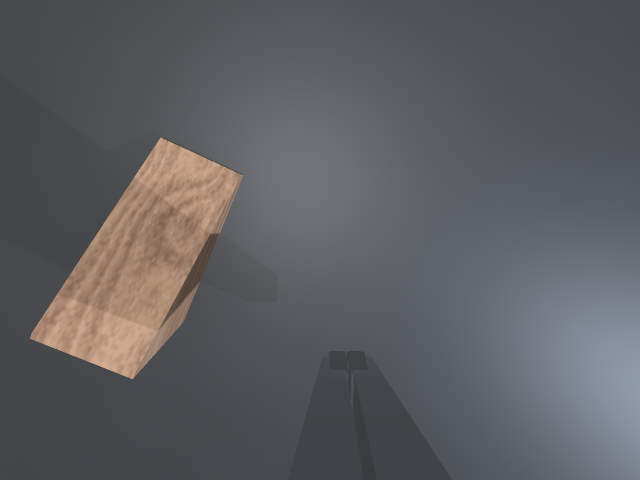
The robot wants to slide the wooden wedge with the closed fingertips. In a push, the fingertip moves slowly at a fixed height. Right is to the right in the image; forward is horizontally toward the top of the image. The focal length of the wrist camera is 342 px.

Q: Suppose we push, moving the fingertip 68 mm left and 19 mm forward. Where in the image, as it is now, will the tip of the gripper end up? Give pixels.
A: (153, 317)

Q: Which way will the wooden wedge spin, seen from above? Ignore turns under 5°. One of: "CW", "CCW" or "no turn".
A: CW
